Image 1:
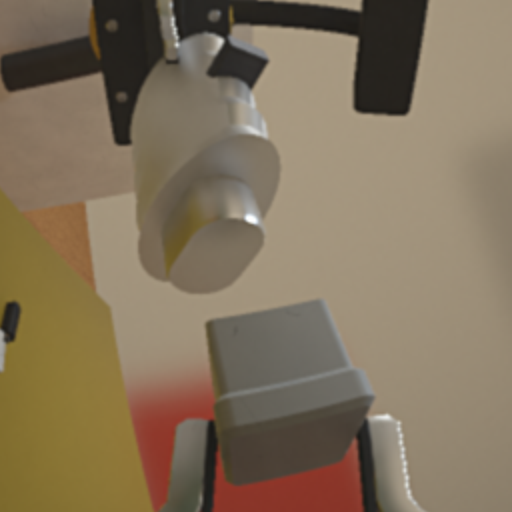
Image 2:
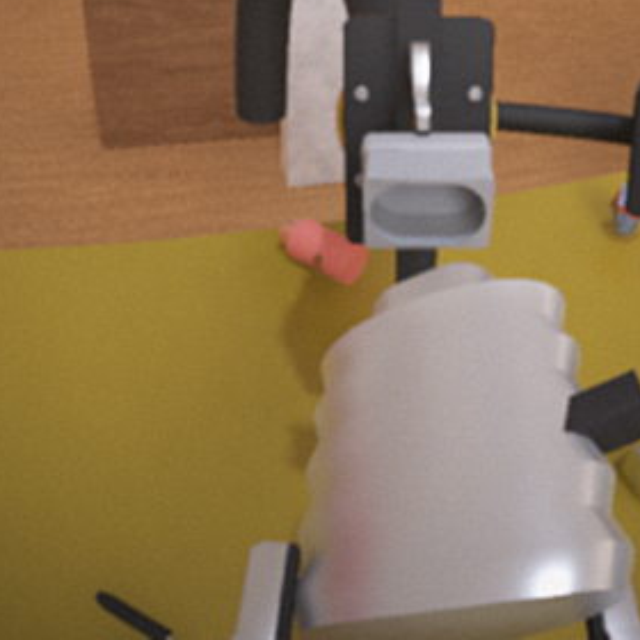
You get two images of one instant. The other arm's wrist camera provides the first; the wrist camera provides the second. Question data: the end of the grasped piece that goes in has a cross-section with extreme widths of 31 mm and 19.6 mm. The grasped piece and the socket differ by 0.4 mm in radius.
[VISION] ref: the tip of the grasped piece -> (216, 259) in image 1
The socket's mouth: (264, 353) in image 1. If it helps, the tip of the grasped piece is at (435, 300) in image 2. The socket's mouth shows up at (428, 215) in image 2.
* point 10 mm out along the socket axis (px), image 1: (253, 316)
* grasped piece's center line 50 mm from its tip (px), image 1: (189, 140)
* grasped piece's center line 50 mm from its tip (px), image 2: (445, 487)
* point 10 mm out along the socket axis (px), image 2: (429, 237)
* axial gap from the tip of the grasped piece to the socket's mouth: 28 mm
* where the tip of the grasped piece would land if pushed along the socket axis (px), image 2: (431, 230)
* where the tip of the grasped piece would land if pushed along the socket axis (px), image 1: (239, 355)

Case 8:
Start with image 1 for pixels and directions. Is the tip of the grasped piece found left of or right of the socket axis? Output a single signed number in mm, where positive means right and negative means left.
-5

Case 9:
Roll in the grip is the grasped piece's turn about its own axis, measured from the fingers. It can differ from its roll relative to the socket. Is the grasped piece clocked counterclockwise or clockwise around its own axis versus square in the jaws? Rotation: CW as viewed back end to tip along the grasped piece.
counterclockwise

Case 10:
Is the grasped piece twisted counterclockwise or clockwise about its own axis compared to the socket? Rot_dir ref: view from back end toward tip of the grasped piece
counterclockwise

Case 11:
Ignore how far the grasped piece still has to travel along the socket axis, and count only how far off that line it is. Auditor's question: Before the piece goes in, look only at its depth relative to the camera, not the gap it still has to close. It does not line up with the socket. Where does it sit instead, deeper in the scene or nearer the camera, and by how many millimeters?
Nearer the camera, 2 mm

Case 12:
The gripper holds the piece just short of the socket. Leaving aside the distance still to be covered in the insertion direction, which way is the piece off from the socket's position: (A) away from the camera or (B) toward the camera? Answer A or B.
B

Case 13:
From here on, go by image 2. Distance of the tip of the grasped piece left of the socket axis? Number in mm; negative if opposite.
-1
